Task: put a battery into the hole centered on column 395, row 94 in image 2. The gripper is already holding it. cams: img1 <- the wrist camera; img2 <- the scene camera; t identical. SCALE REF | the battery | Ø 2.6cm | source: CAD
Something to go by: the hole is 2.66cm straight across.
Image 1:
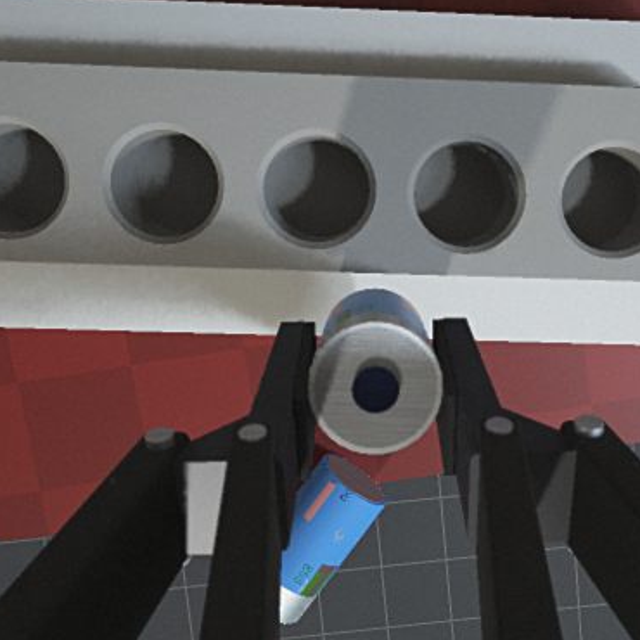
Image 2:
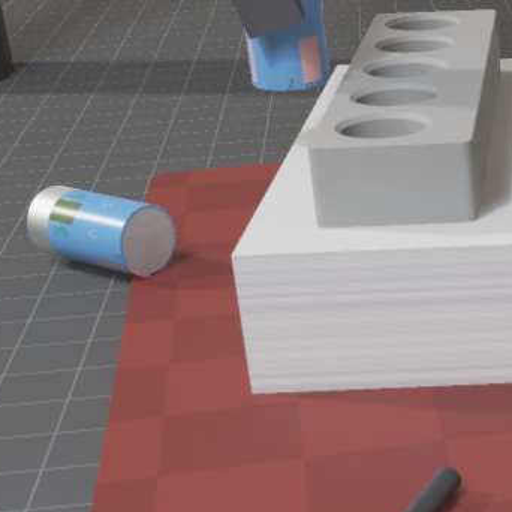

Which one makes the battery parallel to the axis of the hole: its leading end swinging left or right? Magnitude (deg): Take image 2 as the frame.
0°
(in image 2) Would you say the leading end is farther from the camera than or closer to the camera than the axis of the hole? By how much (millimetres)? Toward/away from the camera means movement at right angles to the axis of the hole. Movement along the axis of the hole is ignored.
27 mm farther
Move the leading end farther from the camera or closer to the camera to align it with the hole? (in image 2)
Closer
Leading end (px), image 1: (374, 338)
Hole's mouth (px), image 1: (467, 194)
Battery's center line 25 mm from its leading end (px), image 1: (374, 360)
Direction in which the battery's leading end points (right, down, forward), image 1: [-0.04, -0.11, 0.99]
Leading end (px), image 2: (291, 81)
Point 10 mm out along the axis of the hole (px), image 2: (392, 63)
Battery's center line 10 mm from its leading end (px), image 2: (287, 52)
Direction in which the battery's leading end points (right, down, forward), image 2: [0.03, 0.90, 0.44]
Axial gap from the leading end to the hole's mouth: 0 mm
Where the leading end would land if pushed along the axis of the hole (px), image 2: (291, 82)
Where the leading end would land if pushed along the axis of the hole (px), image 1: (374, 338)
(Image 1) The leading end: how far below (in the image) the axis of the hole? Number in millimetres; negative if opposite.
36
